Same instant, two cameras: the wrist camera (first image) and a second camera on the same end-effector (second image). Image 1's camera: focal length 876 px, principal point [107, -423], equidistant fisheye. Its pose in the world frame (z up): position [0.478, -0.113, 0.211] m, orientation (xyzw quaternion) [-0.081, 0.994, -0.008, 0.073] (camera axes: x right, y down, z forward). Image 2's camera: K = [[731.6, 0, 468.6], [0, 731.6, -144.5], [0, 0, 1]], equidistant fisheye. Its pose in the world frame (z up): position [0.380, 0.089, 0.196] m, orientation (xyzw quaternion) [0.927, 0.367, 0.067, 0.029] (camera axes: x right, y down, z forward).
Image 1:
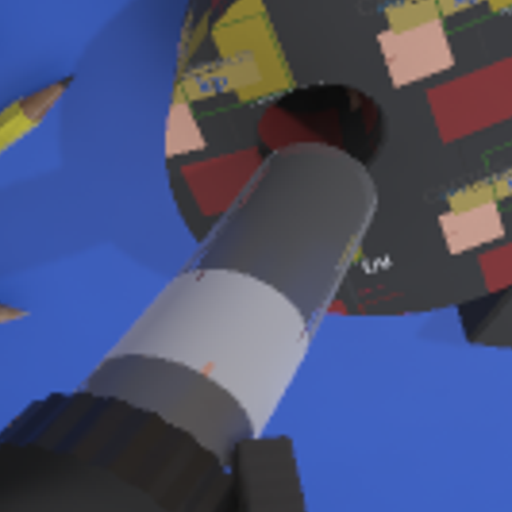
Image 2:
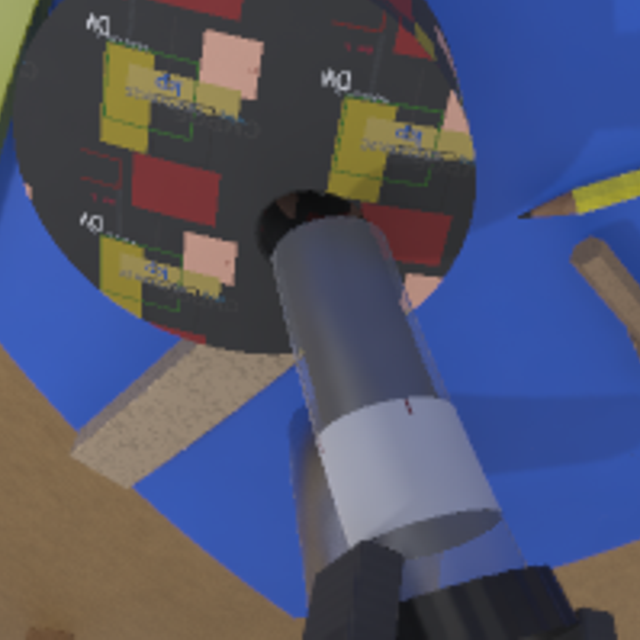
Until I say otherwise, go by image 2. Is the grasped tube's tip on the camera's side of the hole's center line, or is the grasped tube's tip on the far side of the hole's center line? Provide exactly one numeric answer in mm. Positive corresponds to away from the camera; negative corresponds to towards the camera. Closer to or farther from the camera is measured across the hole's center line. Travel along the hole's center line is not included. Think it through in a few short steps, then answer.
Image 2: leading end at [329, 251], hole at [314, 238]
Image 1: leading end at [315, 192], hole at [320, 137]
Let g be the gap along the axis, d the offset away from image 2's camera, and s the offset to the right in image 2
s ≈ 3.7 mm
In image 2 it looks 2.3 mm out along the axis: 0.59 g + 0.8 d - 0.01 s = 2.3
In image 1 it looks 11.9 mm out along the axis: 0.58 g - 0.8 d + 0.18 s = 11.9
Solving: g = 11.6 mm, d = -5.6 mm
Answer: -5.6

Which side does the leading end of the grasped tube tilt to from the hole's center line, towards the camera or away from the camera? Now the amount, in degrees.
Towards, 12°

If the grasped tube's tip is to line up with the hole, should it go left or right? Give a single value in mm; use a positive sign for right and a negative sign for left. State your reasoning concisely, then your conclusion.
Leading end at [329, 251], hole at [314, 238]
Gap along the axis ≈ 11.6 mm
Pushed straight in, it lands at [332, 222]
Its miss has a component of 15.4 px right
Scale that way ≈ 4.19 px/mm
Offset = 15.4 / 4.19 = 3.7 mm
Answer: -3.7

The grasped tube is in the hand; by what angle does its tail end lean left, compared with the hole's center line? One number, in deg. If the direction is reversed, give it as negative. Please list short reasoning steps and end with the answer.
Leading end at [329, 251]
50 mm back along its center line: [392, 443]
If it were straight, that would be at [313, 414]
The difference has a component of 84.6 px right
At about 5.76 px/mm, that's 84.6 / 5.76 = 14.7 mm
Its tail end leans asin(14.7 / 50) = 17° that way, so its leading end points left
Answer: -17
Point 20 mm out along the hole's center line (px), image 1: [327, 191]
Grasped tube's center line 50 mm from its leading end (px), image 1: [223, 338]
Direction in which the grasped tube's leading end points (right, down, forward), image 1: [0.48, 0.10, 0.87]
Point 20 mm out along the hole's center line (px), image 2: [307, 289]
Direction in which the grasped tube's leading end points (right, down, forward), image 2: [-0.35, -0.35, 0.87]
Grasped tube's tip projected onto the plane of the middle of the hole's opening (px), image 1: [312, 161]
